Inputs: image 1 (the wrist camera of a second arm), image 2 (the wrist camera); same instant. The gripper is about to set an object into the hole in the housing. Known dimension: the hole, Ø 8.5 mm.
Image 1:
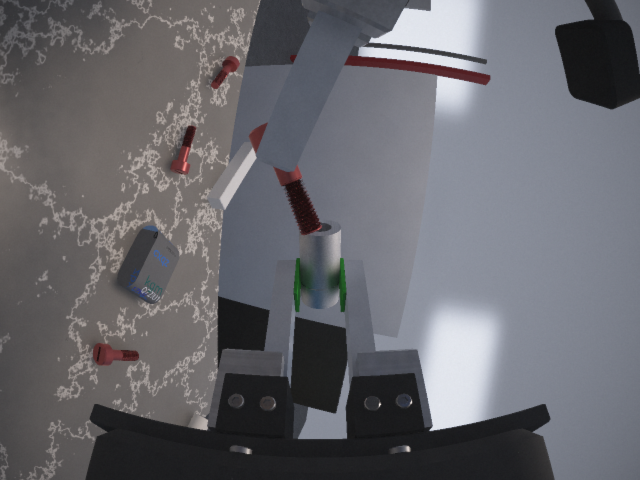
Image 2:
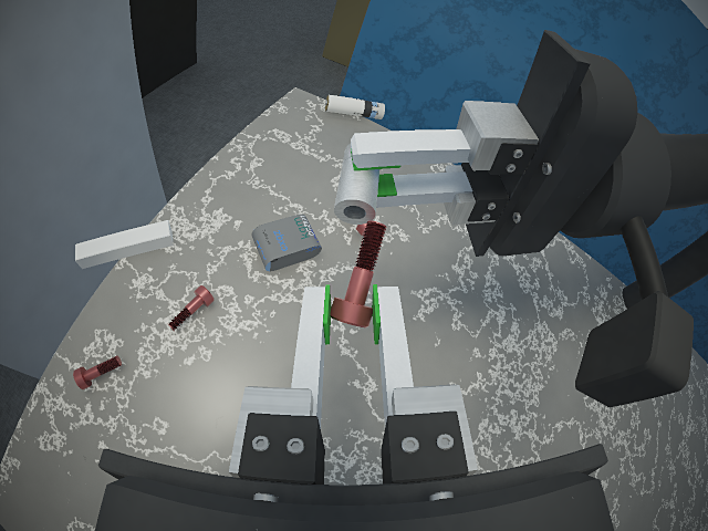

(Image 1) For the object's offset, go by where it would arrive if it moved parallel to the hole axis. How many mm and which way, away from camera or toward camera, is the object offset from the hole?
9 mm toward the camera.

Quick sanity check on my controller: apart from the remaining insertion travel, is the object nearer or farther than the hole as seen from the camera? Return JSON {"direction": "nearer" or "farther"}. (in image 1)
{"direction": "nearer"}

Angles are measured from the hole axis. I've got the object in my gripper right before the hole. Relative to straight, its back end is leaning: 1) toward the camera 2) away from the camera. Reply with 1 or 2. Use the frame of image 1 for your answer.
2

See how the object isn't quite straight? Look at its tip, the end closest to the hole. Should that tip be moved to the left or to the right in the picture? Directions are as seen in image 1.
Left

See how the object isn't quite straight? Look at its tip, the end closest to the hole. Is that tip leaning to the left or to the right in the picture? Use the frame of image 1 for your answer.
Right

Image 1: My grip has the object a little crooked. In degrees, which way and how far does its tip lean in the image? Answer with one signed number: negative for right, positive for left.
-21.3°

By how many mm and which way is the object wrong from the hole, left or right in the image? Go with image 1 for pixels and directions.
3 mm left

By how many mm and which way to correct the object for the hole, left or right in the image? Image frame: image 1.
3 mm right

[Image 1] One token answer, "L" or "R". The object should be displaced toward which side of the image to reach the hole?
R
